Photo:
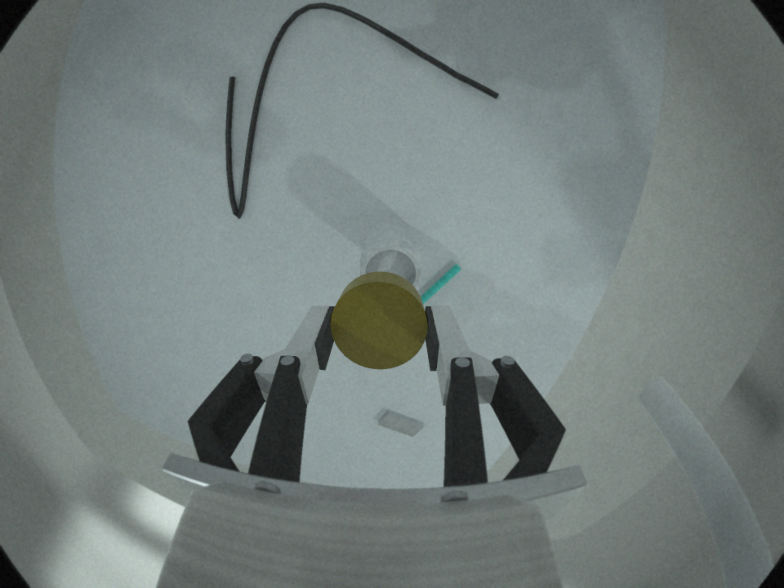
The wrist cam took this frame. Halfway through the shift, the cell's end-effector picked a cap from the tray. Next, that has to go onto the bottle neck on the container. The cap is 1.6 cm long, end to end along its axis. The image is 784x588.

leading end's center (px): [380, 313]
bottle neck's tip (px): [390, 274]
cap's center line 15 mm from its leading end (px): [378, 327]
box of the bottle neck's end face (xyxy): [361, 245, 420, 300]
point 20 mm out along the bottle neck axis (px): [390, 288]
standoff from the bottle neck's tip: 39.5 mm
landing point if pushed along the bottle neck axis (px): [383, 279]

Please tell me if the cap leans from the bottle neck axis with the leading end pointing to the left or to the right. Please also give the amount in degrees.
0 deg

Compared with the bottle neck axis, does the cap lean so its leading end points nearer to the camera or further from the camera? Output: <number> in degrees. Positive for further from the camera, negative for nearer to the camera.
7

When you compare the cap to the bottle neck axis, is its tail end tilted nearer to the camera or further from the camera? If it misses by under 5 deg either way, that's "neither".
nearer

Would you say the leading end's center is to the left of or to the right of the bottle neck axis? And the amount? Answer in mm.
left, 3.9 mm

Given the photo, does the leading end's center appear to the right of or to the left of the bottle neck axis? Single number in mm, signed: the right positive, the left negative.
-3.9

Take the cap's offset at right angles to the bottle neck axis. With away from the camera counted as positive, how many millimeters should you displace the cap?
-3.5 mm

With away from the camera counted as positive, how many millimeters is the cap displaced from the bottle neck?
3.5 mm
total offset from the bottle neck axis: 5.3 mm
